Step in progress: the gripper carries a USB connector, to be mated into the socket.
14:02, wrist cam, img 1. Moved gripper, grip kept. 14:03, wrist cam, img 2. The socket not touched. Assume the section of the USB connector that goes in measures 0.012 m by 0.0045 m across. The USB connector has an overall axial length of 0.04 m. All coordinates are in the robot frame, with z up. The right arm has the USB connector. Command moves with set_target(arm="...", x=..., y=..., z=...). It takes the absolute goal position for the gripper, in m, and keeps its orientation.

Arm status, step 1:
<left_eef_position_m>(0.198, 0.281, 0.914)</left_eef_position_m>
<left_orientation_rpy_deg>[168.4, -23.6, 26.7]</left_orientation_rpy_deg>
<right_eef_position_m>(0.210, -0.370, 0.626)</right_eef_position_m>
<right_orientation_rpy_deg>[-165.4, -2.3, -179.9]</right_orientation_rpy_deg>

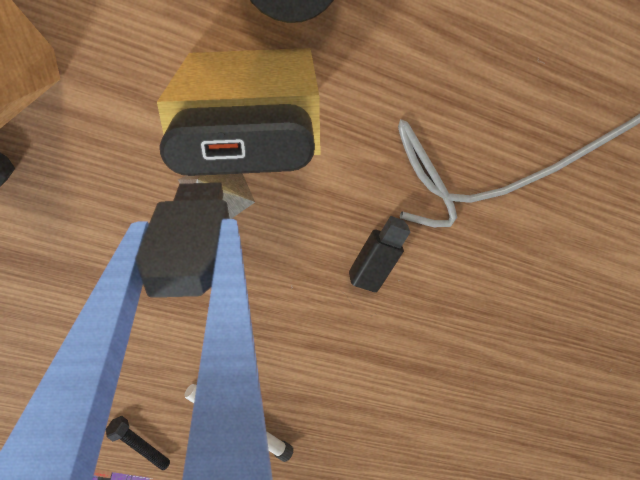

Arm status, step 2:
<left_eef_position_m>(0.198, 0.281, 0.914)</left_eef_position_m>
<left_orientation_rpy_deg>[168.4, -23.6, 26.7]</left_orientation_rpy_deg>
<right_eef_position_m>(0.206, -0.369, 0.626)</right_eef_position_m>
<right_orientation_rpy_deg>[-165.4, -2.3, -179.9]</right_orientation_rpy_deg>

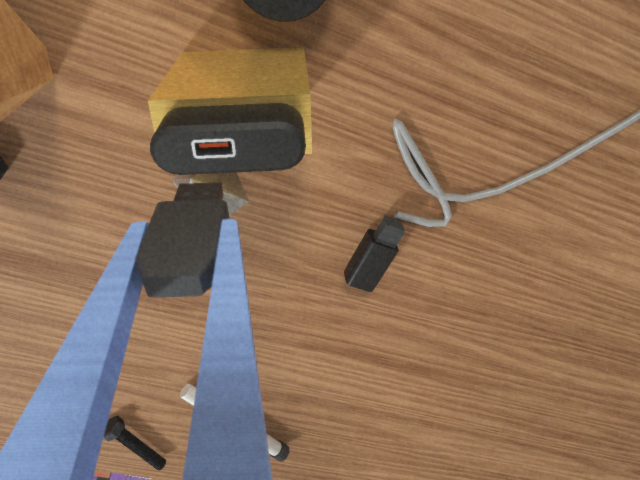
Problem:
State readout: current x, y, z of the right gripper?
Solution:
(0.206, -0.369, 0.626)
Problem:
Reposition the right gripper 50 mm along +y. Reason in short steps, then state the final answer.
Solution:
Now at (0.206, -0.369, 0.626)
Move by (0.000, 0.050, 0.000)
x: 0.206 + 0.000 = 0.206
y: -0.369 + 0.050 = -0.319
z: 0.626 + 0.000 = 0.626
Answer: set_target(arm="right", x=0.206, y=-0.319, z=0.626)
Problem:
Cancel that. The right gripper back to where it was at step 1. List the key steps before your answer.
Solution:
Now at (0.206, -0.369, 0.626)
Move by (0.004, -0.001, 0.000)
x: 0.206 + 0.004 = 0.210
y: -0.369 - 0.001 = -0.370
z: 0.626 + 0.000 = 0.626
Answer: set_target(arm="right", x=0.210, y=-0.370, z=0.626)
